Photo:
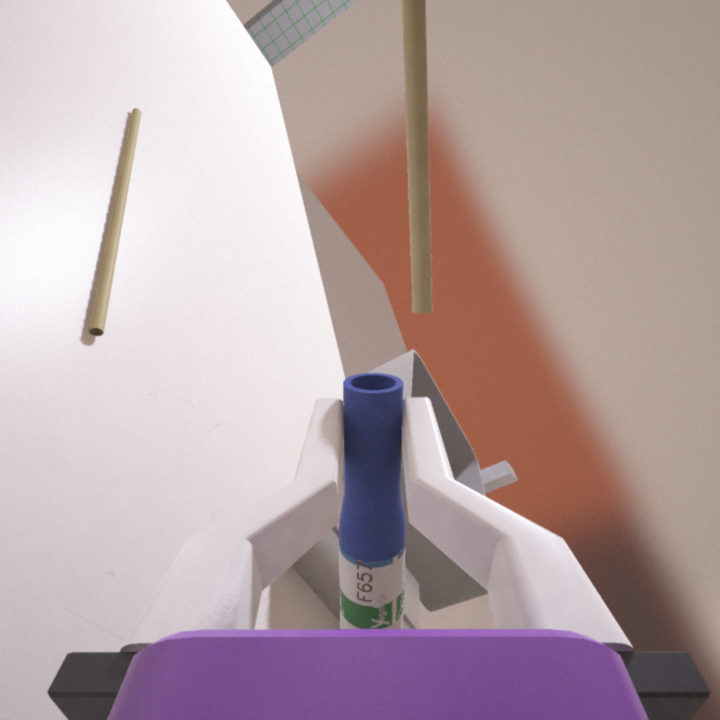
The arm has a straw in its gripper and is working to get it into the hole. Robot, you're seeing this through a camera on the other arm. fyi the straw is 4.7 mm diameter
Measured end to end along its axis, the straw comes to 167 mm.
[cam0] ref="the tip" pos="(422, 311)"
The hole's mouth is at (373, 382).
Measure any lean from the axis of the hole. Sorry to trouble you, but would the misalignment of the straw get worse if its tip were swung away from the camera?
Yes

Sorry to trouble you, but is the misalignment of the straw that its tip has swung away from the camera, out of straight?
Yes

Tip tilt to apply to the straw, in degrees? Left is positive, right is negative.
+4°

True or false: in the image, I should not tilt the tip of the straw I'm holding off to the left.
False

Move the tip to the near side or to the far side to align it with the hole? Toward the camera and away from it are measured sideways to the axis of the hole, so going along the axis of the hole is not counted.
Far side

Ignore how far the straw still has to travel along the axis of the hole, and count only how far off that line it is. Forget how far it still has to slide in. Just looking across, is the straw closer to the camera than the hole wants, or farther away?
closer

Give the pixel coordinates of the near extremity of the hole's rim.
(371, 390)

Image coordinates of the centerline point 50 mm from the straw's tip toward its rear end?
(415, 71)

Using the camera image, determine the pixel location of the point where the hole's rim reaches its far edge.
(374, 374)

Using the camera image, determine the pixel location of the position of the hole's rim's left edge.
(350, 381)

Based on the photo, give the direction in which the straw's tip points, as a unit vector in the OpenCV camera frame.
[0.07, 0.94, 0.34]

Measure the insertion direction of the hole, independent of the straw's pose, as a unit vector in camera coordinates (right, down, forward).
[0.00, 0.96, 0.29]

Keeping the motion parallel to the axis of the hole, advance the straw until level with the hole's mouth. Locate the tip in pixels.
(419, 391)
